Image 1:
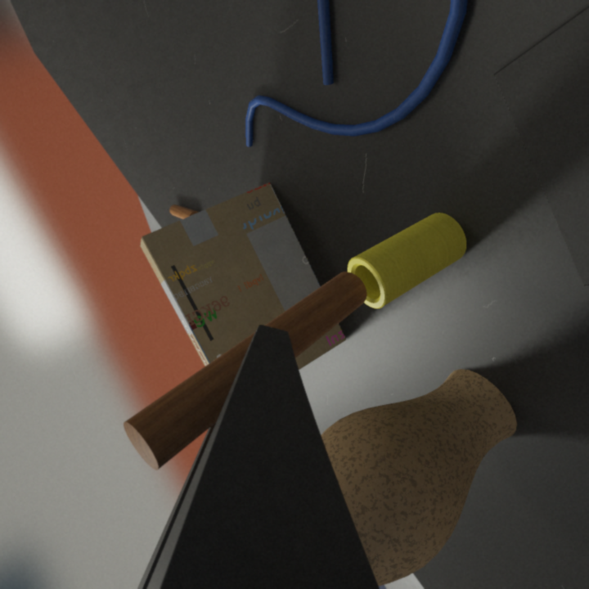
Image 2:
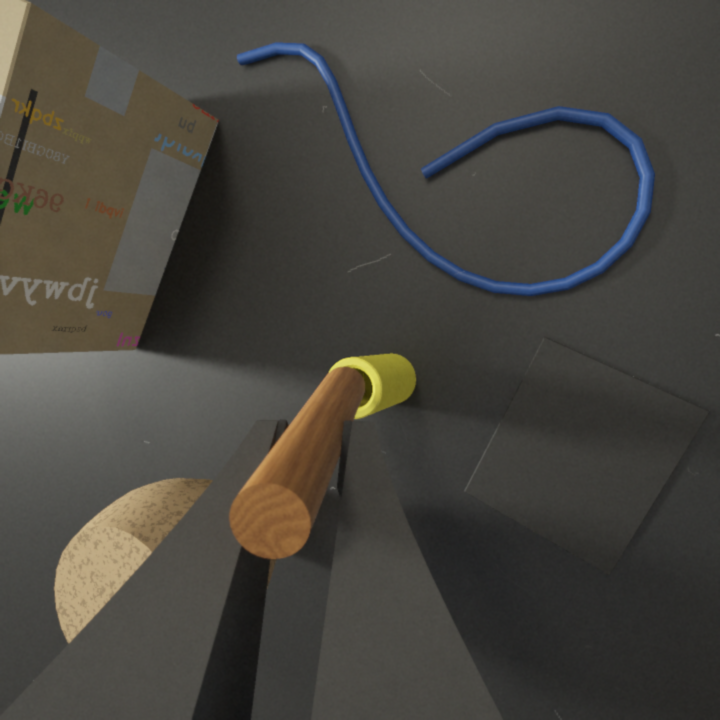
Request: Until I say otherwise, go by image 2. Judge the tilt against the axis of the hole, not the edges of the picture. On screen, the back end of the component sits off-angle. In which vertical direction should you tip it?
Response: Up
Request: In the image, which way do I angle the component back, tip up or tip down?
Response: Tip down
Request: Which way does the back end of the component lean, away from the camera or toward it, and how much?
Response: Toward the camera, 12 degrees.
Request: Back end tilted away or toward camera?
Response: toward
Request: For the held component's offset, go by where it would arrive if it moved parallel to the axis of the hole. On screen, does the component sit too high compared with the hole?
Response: Yes
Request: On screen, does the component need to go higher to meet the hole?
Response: No
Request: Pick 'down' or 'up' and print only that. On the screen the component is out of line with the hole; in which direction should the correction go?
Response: down
